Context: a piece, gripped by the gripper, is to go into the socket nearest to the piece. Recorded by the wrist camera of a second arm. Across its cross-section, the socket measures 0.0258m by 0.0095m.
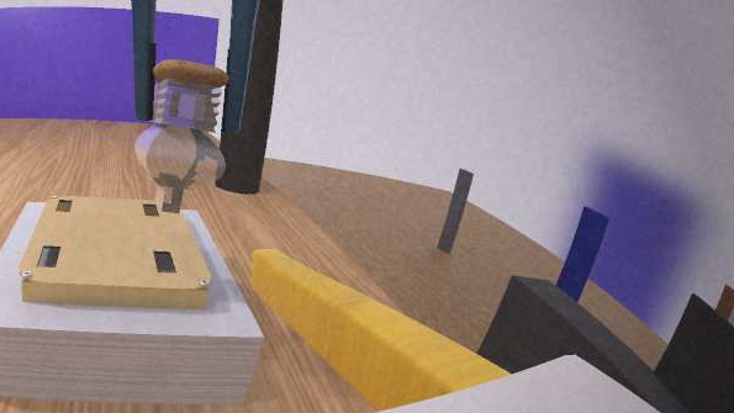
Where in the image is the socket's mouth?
(164, 261)

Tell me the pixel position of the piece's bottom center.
(166, 207)

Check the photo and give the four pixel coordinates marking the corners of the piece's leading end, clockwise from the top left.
(155, 201), (170, 203), (178, 213), (161, 211)

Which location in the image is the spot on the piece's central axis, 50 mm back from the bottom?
(182, 106)

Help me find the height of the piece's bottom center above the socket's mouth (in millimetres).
29.7 mm

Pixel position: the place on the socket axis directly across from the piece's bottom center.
(170, 207)

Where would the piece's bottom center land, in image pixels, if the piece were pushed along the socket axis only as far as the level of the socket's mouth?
(160, 261)

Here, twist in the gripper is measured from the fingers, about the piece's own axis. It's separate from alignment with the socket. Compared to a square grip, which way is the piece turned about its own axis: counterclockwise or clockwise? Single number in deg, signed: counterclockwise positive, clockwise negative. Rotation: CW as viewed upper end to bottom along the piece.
+29

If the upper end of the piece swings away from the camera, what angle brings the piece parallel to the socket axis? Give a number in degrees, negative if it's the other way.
-7

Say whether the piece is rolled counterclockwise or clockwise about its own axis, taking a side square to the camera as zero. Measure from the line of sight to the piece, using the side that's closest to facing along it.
counterclockwise
